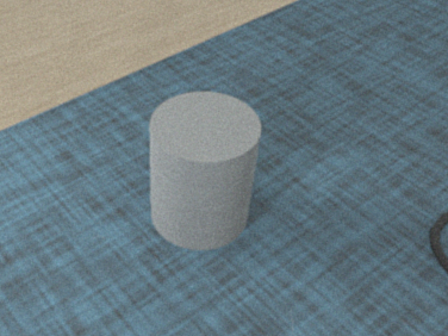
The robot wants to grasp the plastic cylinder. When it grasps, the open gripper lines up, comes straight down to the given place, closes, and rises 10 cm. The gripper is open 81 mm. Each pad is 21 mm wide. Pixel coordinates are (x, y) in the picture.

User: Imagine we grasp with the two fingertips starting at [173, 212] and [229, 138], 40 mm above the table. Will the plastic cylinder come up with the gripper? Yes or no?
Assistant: Yes
